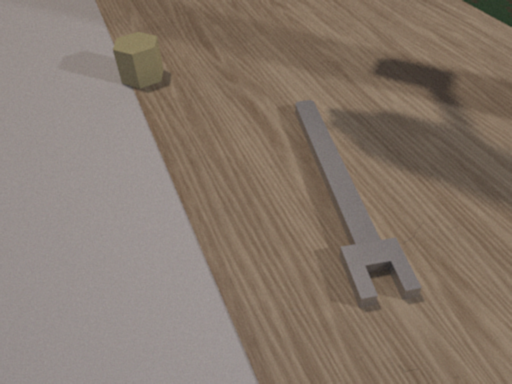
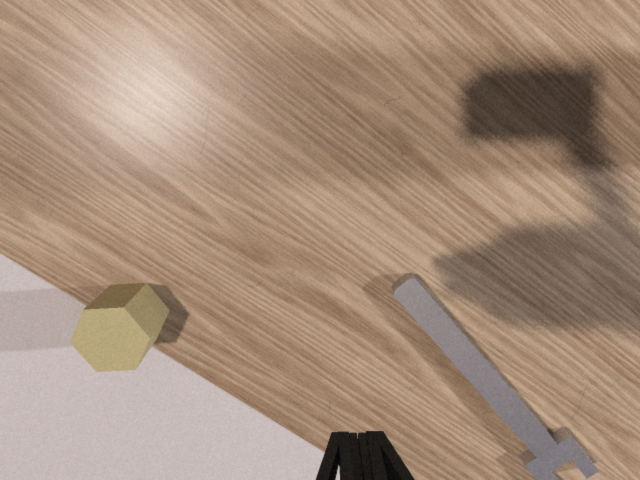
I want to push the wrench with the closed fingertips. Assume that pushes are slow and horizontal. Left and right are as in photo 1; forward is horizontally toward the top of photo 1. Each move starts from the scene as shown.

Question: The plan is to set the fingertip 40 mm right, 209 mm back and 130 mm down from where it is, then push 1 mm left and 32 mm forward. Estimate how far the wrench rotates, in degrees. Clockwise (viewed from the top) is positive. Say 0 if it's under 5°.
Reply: 0

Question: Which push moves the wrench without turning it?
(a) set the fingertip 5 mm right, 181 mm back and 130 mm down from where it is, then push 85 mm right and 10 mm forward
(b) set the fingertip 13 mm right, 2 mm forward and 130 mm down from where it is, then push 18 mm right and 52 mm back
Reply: (b)

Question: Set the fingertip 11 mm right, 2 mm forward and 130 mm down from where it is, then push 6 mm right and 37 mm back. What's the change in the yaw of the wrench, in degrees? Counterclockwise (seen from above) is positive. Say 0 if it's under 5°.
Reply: 0

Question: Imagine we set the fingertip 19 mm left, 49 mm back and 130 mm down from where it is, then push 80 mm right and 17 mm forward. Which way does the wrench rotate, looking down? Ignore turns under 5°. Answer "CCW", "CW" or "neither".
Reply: CW

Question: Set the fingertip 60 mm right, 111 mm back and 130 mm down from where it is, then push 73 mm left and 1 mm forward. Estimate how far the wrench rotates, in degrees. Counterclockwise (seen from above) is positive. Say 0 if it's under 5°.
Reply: 39

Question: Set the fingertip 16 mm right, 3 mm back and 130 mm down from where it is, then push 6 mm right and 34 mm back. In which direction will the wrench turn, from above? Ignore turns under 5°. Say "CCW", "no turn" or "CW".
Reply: no turn

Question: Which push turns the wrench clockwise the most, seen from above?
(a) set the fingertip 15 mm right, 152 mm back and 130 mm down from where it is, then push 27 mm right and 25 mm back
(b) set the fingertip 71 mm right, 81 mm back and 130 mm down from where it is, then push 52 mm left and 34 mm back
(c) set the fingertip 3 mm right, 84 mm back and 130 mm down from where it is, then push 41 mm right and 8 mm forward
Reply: (c)

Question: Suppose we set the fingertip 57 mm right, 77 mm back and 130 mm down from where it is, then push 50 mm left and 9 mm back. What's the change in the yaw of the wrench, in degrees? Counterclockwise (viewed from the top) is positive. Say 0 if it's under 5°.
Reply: 23

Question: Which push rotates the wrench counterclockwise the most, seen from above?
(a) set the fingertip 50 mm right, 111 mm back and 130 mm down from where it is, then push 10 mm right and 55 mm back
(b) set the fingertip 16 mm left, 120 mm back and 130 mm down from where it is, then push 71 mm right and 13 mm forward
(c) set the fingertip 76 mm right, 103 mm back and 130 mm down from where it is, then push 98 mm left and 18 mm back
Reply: (c)
